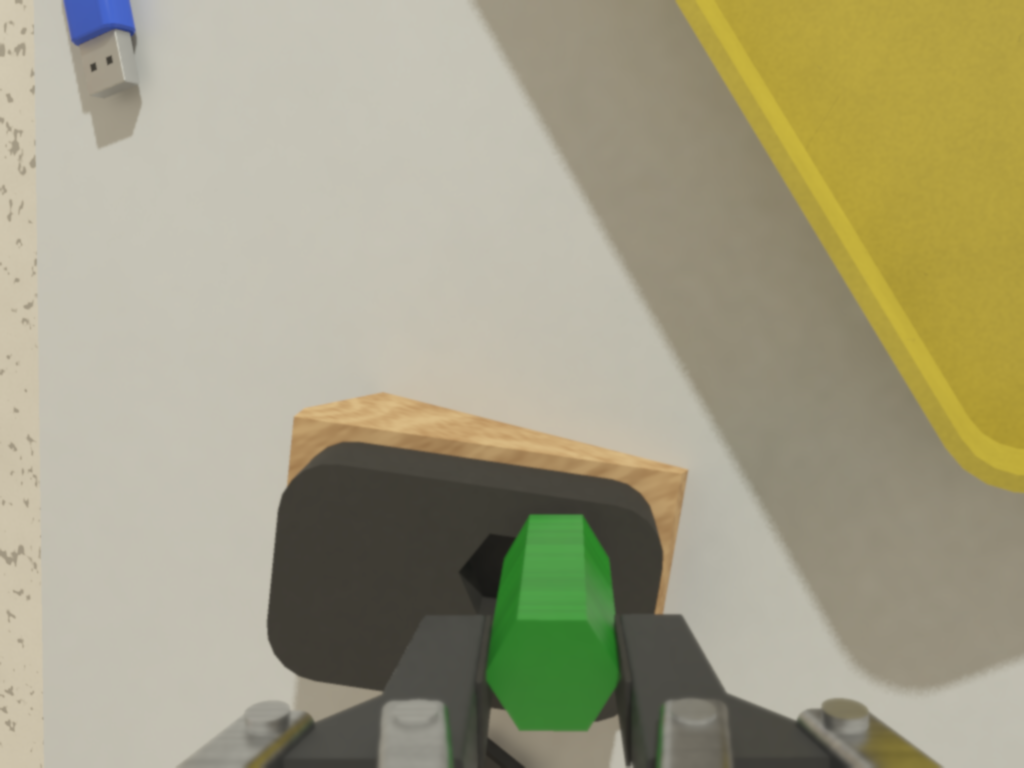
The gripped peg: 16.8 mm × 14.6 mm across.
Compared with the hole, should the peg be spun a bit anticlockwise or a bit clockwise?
clockwise
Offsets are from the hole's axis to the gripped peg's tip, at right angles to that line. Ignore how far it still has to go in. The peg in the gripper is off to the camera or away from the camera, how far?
To the camera, 6.2 mm.
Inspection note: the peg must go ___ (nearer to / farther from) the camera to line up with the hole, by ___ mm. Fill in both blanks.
Farther from, 6.2 mm
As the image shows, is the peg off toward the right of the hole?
Yes
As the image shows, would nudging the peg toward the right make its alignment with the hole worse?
Yes
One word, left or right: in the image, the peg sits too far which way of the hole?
right
